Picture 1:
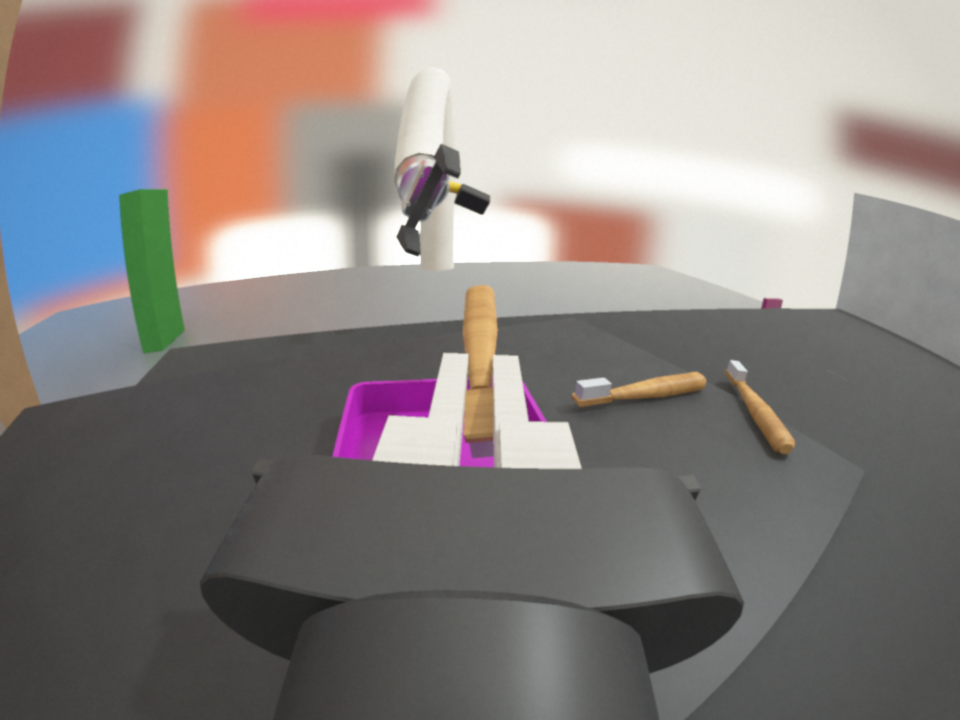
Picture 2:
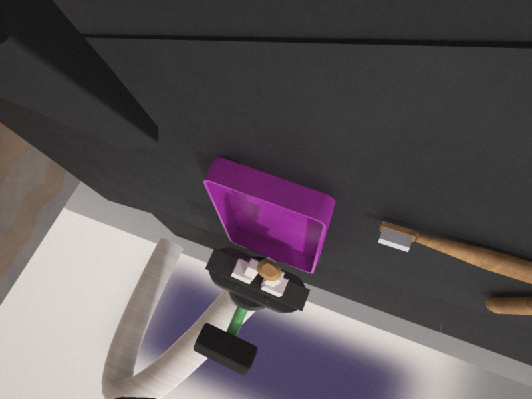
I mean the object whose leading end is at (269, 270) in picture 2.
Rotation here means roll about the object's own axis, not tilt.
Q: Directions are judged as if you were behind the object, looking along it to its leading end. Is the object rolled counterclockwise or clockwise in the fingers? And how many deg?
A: Counterclockwise, 9.1 deg
